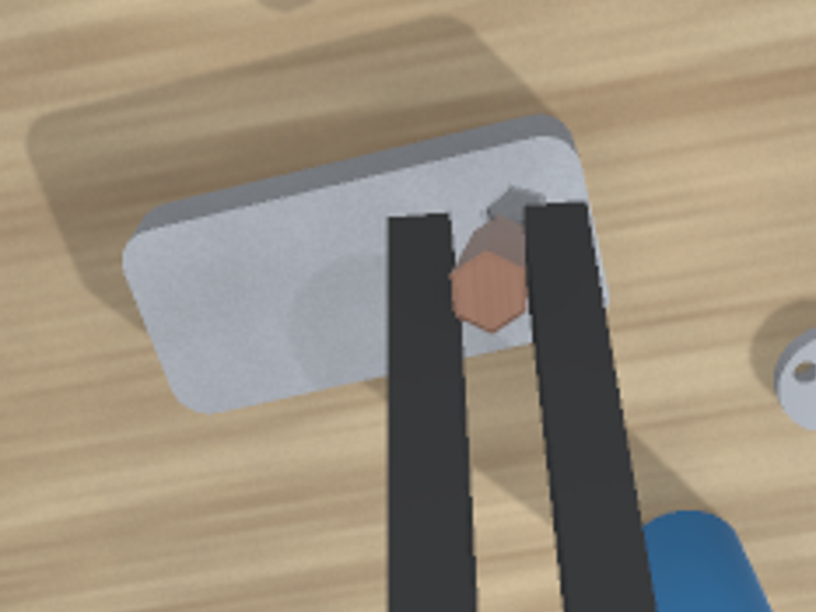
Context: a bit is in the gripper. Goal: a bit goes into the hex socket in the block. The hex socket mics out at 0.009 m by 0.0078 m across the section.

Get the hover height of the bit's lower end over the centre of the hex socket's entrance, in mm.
10.7 mm

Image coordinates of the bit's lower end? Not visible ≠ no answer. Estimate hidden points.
[501, 244]

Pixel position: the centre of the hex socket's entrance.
[516, 219]

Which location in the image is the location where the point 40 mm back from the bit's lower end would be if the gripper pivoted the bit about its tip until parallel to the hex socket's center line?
[516, 387]

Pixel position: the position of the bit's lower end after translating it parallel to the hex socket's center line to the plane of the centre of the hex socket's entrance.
[497, 215]

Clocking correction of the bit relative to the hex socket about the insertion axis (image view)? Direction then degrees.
CCW 9 deg

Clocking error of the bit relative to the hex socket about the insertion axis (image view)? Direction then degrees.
CW 9 deg

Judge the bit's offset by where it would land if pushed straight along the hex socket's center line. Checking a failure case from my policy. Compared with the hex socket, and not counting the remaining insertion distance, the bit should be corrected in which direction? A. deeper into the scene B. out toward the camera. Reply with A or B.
A

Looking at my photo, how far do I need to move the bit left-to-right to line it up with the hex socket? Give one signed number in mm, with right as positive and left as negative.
+2.5 mm

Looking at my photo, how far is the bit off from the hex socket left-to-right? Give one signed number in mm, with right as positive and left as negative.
-2.5 mm

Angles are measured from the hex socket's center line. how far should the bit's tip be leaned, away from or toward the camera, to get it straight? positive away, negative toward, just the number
-17°

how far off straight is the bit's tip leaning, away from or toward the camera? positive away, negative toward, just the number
+17°

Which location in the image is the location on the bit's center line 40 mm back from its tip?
[492, 280]

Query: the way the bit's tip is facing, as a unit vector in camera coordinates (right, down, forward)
[0.05, -0.15, 0.99]

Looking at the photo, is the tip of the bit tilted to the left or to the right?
To the right.

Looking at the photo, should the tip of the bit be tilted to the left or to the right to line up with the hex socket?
To the left.
